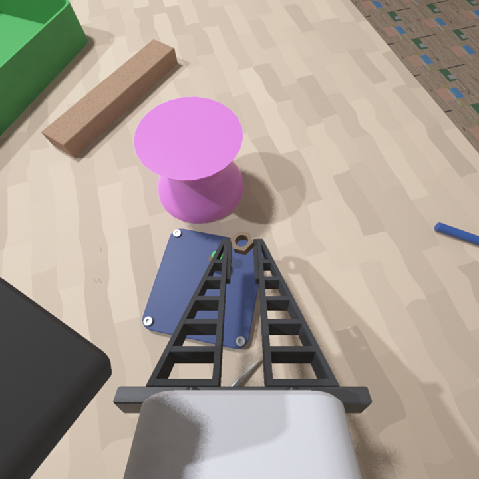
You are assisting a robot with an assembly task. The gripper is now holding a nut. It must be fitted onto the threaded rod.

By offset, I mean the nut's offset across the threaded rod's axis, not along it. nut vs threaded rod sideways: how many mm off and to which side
18 mm, right
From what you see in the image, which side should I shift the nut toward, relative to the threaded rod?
The left
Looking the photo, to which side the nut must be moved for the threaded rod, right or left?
Left
